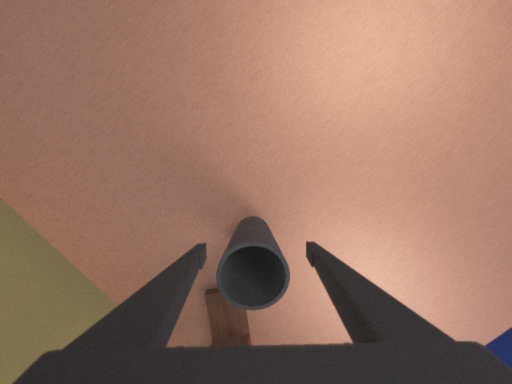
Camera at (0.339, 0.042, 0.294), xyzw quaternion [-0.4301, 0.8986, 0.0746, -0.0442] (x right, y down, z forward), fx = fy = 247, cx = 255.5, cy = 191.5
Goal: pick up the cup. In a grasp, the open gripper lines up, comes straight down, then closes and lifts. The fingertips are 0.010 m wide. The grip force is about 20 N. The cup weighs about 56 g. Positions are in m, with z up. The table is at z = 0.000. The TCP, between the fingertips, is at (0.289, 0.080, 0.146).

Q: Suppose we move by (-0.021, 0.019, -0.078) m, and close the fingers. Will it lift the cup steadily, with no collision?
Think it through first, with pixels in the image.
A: Open fingertips: (220, 244) and (285, 243)
Their height above the table: 0.068 m
Way in: clear.
The fingers overlap it by 0.040 m from their tips.
Width at the pads: 0.054 m
Once gripped, the pads press on it about 10° from head-on.
Weight: about 56 g
Center of mass: (252, 249), 0.012 m horizontally from the middle of where it's gripped
The pads can hold that.
Answer: Yes.
